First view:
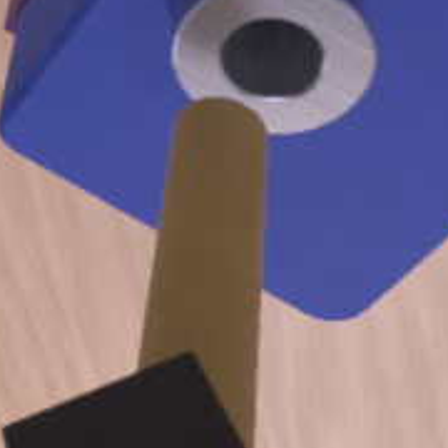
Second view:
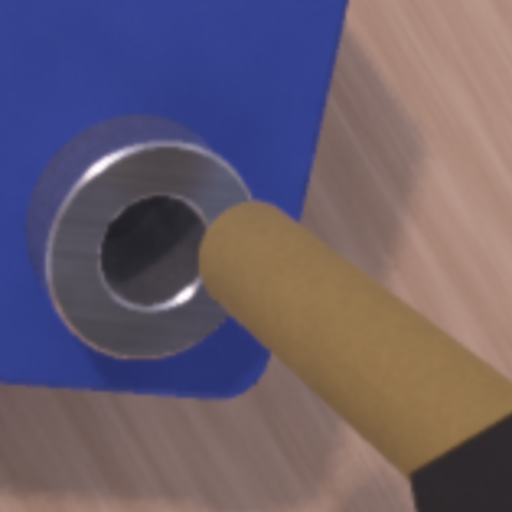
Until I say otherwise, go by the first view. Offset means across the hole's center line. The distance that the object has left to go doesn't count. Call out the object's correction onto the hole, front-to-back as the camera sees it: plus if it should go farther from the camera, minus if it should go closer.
-1.8 mm
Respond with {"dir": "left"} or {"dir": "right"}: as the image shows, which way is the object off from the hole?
{"dir": "left"}
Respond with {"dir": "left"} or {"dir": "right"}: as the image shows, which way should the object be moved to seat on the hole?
{"dir": "right"}
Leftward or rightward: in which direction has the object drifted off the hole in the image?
Leftward
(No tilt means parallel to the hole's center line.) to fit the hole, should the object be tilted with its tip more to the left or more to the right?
left
